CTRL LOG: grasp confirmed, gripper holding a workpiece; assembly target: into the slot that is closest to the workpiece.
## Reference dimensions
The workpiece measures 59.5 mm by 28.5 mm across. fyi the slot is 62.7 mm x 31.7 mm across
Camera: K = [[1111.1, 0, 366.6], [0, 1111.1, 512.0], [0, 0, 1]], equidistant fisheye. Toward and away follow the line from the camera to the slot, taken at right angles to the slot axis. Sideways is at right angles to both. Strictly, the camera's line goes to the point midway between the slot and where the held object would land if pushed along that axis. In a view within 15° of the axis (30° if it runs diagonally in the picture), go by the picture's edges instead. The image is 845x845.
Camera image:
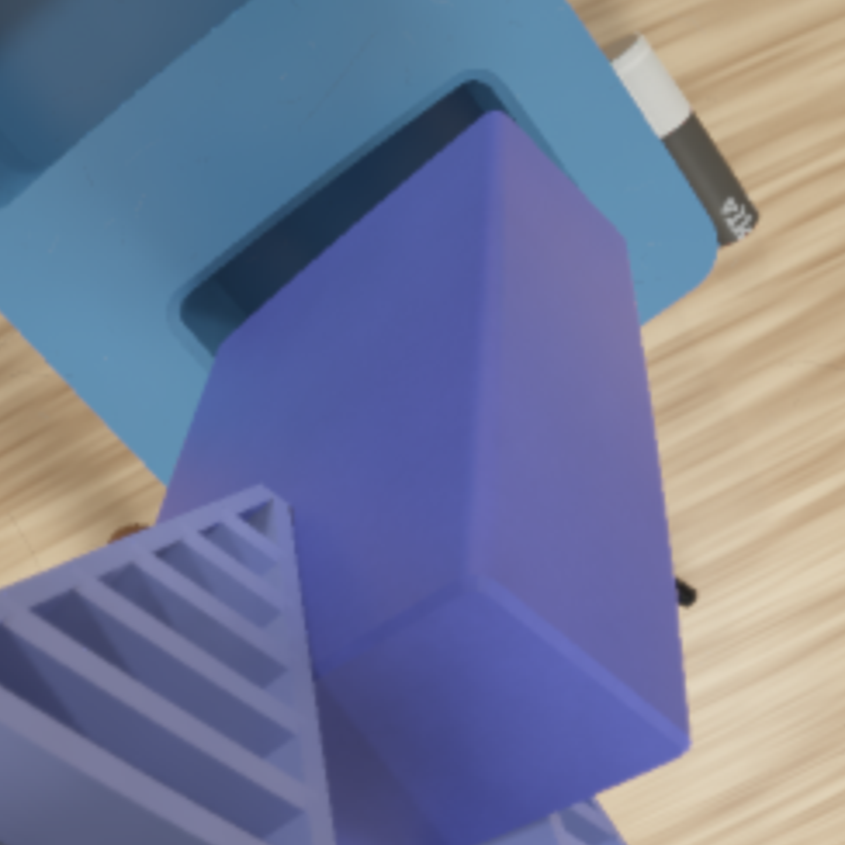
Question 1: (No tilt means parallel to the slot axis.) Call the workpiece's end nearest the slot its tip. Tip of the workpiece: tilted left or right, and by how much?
Right by 16°
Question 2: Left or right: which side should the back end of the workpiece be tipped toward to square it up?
Right
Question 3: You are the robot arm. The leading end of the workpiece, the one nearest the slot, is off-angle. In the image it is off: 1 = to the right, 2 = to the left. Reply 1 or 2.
1
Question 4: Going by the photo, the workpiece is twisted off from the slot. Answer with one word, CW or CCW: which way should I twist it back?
CW
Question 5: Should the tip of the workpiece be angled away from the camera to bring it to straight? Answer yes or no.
yes
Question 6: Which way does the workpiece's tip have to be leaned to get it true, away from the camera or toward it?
Away
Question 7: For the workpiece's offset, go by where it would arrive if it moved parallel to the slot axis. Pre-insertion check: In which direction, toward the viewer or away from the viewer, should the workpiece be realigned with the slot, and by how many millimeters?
Toward the viewer, 1.3 mm
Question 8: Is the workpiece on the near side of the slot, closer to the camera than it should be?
No
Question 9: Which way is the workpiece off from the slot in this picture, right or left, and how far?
Right, 2.8 mm
